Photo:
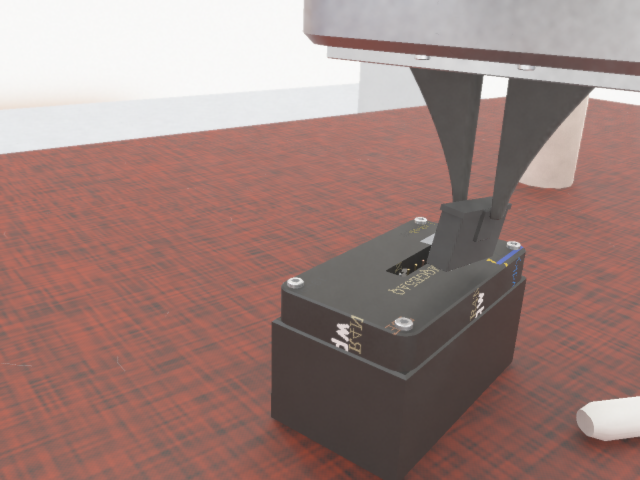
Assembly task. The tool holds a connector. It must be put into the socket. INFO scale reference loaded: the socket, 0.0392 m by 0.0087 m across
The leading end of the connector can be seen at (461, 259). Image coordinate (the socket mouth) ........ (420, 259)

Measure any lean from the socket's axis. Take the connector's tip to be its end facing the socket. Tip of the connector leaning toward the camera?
Yes
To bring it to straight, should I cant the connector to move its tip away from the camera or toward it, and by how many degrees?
Tip away from the camera, 5°
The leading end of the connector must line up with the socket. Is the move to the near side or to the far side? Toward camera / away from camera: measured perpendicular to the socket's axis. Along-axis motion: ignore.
far side
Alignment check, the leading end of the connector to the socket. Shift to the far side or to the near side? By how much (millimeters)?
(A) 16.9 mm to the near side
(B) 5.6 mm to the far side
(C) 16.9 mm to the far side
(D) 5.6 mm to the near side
C
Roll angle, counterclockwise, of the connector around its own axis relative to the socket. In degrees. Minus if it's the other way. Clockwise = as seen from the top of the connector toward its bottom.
-2
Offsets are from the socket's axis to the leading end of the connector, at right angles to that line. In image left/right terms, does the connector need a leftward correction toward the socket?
Yes
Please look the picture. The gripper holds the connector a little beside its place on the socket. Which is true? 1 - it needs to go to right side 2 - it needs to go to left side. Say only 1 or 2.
2
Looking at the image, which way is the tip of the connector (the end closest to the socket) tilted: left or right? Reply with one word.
left
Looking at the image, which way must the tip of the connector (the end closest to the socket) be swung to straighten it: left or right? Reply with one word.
right
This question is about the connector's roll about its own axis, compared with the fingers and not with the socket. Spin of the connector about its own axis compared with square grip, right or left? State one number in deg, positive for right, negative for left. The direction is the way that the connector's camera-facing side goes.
-1
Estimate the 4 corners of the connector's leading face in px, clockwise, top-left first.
(425, 262), (473, 248), (493, 256), (446, 272)
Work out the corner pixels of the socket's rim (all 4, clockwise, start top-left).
(384, 271), (433, 243), (452, 248), (404, 277)
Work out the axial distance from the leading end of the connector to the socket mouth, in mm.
8.8 mm
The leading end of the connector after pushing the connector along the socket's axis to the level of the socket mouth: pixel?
(458, 281)
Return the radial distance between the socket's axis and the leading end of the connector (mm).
22.9 mm
